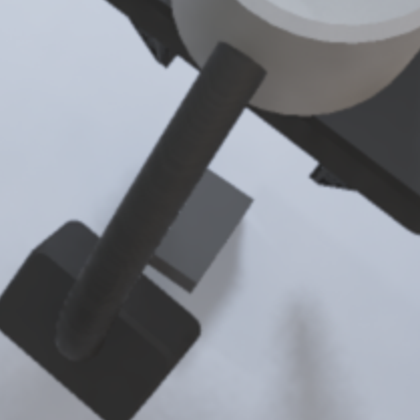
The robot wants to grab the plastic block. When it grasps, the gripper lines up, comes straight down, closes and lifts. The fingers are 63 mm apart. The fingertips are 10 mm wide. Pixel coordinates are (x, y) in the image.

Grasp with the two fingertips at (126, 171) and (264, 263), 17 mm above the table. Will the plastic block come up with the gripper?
Yes
